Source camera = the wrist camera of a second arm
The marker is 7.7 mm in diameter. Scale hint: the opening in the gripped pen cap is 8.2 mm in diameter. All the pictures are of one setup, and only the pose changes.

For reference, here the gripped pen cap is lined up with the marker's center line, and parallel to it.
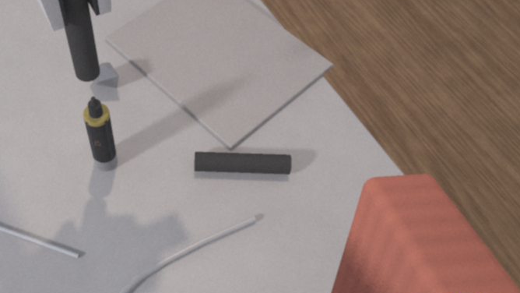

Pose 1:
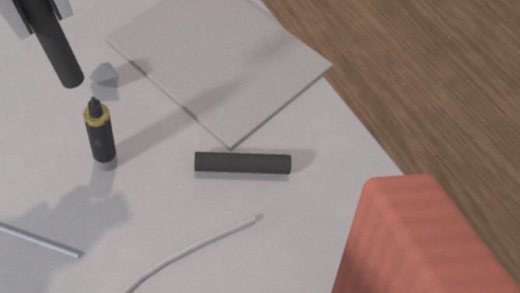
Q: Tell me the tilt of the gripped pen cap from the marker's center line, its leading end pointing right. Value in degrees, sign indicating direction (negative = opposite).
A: 10
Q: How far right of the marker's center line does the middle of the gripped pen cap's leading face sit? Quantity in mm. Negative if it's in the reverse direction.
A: -7.7
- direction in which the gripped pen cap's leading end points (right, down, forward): [0.21, 0.53, 0.82]

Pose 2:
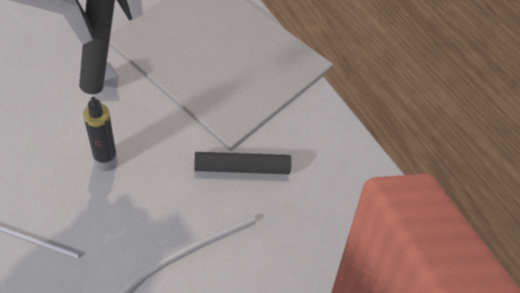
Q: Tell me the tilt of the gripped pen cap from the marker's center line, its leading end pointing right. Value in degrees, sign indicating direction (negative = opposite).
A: -13
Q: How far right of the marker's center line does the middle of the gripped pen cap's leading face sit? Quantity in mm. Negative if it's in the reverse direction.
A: 0.3
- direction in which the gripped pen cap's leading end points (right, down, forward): [-0.18, 0.58, 0.80]

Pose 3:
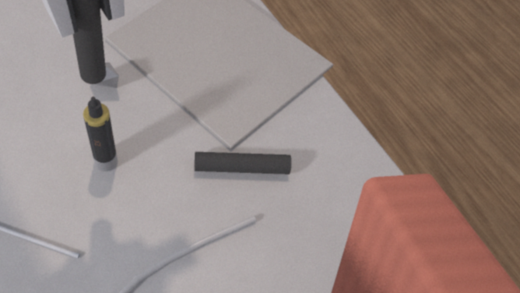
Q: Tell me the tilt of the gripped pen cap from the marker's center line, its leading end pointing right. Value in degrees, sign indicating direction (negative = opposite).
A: -2
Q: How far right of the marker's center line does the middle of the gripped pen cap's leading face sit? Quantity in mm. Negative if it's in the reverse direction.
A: 2.3
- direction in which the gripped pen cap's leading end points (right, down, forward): [-0.04, 0.38, 0.92]

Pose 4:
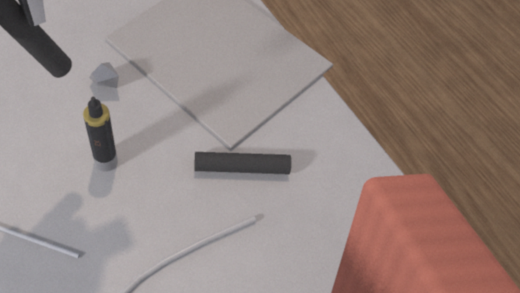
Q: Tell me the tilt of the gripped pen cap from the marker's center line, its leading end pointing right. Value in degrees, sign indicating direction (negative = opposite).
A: 21
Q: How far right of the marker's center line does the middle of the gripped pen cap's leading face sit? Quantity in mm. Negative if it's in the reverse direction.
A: -11.6
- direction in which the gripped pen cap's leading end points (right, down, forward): [0.34, 0.33, 0.88]

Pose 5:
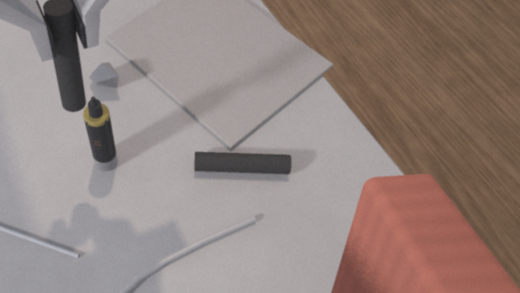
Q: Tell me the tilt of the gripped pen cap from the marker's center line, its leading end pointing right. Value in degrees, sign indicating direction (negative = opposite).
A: -3
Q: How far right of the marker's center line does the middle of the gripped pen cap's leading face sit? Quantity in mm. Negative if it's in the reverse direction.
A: -9.8
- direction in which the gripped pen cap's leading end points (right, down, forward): [-0.02, 0.58, 0.82]
